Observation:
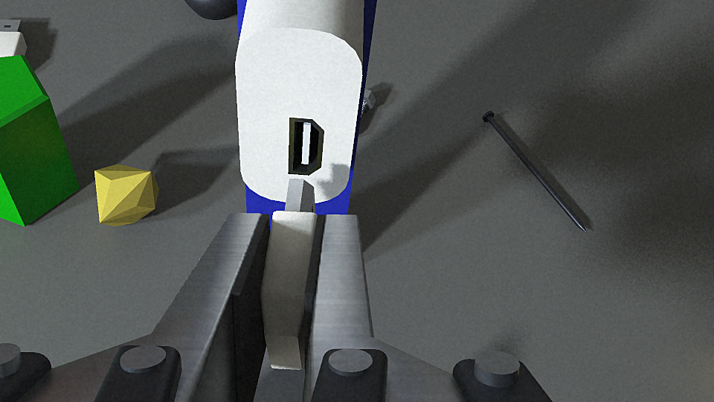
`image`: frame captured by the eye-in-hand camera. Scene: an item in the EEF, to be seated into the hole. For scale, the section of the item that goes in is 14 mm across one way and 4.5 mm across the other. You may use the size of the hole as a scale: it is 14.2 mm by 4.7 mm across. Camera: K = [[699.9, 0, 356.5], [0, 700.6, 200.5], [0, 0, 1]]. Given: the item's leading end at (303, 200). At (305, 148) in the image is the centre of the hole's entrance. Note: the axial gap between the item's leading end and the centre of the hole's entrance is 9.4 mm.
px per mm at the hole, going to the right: 5.1
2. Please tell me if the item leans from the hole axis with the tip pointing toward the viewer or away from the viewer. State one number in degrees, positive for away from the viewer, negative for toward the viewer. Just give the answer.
-2
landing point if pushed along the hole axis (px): (306, 164)
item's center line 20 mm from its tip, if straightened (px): (295, 290)
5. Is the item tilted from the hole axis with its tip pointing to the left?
no
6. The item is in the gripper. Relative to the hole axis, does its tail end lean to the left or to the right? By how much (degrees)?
2 deg left
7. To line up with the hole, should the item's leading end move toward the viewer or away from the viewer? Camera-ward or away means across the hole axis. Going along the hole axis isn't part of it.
toward
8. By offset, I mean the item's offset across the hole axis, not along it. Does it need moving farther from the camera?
No.
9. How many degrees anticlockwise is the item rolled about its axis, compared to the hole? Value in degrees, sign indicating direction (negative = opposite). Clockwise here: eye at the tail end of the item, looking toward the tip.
5
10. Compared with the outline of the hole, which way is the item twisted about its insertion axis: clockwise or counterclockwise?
It's twisted counterclockwise.
